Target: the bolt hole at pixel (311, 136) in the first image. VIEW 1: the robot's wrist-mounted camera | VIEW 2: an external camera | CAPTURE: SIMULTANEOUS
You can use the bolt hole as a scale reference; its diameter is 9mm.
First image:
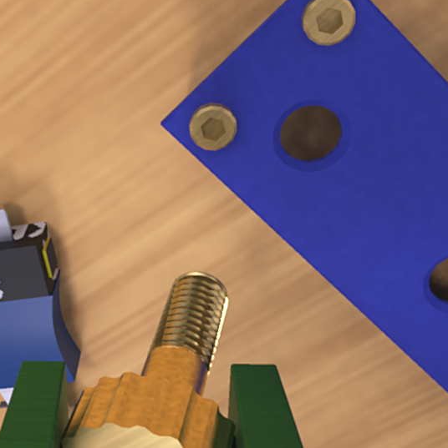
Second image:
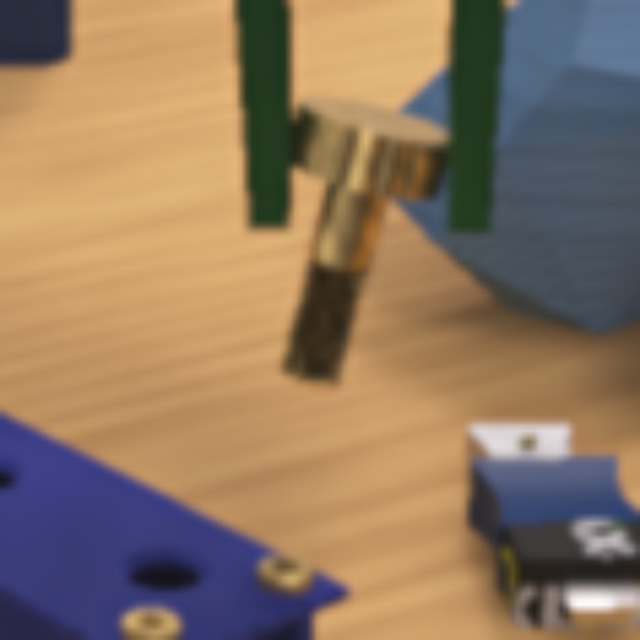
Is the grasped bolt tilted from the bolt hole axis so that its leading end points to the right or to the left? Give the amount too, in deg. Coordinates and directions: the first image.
Right, 13°

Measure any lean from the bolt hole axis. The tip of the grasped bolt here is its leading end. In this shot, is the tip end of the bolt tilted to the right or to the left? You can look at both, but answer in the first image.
It's tilted to the right.
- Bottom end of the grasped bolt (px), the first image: [200, 292]
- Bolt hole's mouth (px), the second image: [164, 569]
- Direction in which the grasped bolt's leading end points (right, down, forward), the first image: [0.31, -0.55, 0.78]
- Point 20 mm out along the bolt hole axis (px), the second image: [169, 417]
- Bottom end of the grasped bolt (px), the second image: [308, 377]
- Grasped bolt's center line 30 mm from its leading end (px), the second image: [370, 143]
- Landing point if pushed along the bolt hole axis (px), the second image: [301, 515]

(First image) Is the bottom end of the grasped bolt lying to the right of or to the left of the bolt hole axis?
Left

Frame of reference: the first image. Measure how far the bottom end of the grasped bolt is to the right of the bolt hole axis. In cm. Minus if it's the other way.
-1.9

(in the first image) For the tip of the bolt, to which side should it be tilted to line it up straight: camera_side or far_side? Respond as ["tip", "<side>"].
["tip", "far_side"]

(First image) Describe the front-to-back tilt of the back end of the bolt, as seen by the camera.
Leaning away from the camera
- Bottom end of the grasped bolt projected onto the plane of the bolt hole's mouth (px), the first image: [198, 233]
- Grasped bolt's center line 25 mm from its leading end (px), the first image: [157, 430]

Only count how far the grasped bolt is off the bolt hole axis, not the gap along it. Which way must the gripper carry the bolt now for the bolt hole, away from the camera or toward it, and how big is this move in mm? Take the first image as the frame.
Toward the camera, 12 mm.

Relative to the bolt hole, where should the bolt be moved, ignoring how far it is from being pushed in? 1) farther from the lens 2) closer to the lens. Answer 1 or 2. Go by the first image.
2

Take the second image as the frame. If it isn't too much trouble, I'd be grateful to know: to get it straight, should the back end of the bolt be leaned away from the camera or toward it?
Toward

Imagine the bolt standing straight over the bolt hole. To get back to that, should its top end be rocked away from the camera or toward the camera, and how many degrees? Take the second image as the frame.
Toward the camera, 9 degrees.

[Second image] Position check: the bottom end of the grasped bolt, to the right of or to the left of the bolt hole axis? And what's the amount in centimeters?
Right, 1.6 cm

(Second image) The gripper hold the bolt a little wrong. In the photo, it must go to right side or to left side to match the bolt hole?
Left side
